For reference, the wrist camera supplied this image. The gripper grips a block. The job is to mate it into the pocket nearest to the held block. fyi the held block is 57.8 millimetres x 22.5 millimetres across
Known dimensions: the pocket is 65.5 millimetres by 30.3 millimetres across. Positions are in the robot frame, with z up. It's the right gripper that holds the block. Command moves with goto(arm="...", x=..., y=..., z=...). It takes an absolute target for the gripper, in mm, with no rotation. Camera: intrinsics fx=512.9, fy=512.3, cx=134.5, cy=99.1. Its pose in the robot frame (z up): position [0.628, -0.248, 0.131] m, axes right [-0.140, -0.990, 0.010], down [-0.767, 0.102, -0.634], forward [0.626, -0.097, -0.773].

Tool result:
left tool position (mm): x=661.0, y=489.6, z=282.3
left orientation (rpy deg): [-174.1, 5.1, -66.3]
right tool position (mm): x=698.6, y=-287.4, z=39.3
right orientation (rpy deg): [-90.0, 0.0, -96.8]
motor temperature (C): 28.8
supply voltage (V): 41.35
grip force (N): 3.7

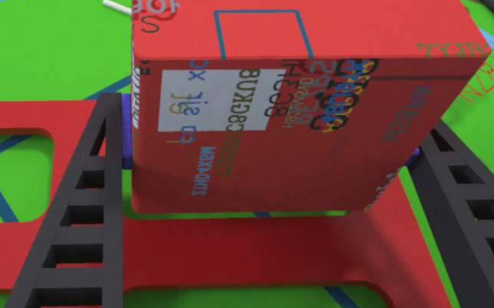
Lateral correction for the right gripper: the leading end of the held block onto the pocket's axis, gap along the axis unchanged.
goto(arm="right", x=707.2, y=-287.6, z=39.3)

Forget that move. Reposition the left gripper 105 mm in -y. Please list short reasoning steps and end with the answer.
Now at x=661.0, y=489.6, z=282.3
Move by x=0.0, y=-105.0, z=0.0
x: 661.0 + 0.0 = 661.0
y: 489.6 - 105.0 = 384.6
z: 282.3 + 0.0 = 282.3
Final answer: goto(arm="left", x=661.0, y=384.6, z=282.3)
